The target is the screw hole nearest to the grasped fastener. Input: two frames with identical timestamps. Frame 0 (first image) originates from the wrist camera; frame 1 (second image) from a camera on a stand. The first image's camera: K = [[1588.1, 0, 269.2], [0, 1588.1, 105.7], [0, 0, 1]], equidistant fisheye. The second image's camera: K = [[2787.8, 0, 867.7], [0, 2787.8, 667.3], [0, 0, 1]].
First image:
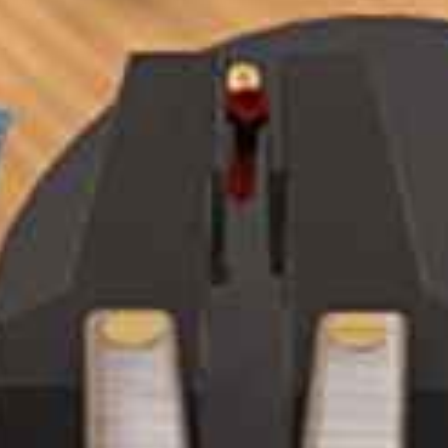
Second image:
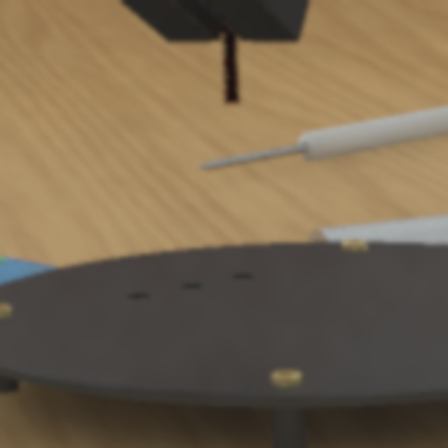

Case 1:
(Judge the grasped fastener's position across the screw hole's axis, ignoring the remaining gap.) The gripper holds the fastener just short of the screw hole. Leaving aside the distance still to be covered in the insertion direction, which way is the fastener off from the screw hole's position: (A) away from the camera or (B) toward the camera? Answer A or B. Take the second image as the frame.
B
